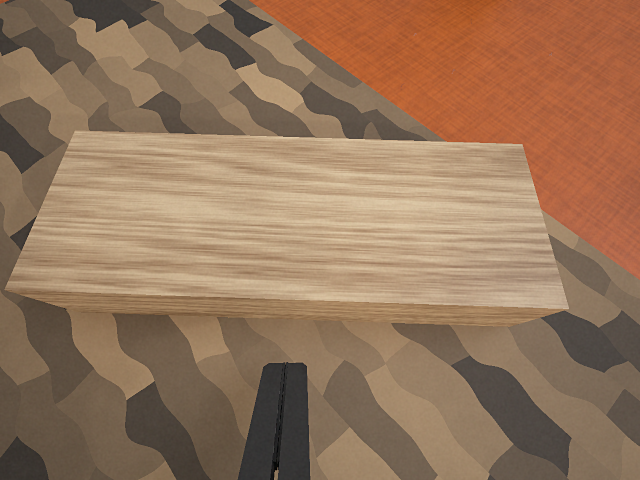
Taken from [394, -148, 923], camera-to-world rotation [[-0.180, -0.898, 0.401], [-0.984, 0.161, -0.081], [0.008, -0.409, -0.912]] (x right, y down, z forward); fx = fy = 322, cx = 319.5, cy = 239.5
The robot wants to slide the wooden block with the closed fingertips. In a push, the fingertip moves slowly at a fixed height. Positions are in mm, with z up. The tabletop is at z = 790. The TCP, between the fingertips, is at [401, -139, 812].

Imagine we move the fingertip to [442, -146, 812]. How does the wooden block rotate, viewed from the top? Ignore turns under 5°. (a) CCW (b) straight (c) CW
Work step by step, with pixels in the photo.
The push goes from [285, 366] to [290, 248].
In the photo, it goes mostly up.
The center of mass is at [295, 229]. Projected to the push's height, it's at [294, 223].
The push's line passes through the center of mass.
Pushing up, through the center of mass, slides it with almost no turn.
Answer: b
